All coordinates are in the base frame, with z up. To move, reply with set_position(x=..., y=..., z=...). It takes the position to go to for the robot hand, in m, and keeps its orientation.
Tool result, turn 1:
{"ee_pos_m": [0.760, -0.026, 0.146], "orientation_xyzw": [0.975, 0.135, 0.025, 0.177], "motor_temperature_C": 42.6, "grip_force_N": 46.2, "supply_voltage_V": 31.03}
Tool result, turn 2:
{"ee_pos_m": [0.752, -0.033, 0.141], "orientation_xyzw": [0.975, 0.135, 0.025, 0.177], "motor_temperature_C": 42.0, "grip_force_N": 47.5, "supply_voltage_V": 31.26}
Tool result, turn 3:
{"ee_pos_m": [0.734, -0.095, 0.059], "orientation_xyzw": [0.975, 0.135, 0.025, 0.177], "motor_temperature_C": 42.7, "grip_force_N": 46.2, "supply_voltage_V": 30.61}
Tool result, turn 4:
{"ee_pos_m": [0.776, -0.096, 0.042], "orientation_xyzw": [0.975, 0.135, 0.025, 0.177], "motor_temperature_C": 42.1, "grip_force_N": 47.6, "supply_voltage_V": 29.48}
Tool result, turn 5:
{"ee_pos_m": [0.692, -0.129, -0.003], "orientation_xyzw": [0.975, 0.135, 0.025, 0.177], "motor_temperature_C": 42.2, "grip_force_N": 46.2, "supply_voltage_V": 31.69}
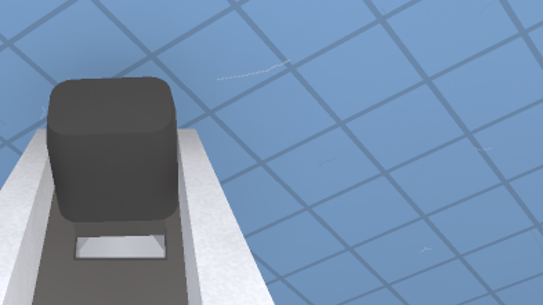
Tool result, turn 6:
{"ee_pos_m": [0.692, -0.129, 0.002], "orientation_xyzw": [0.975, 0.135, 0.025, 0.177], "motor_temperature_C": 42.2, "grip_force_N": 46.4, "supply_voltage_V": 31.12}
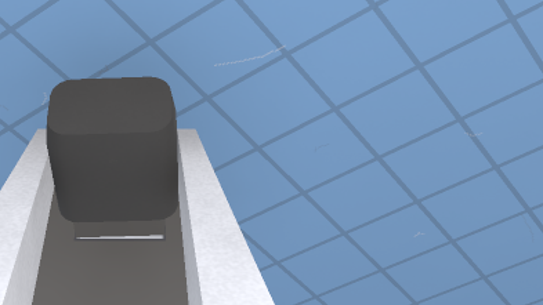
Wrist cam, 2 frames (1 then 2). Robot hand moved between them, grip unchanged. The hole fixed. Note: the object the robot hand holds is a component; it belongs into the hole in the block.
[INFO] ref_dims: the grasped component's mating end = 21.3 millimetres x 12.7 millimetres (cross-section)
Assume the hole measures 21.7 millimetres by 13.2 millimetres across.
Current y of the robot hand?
-0.129 m
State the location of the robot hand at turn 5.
[0.692, -0.129, -0.003]
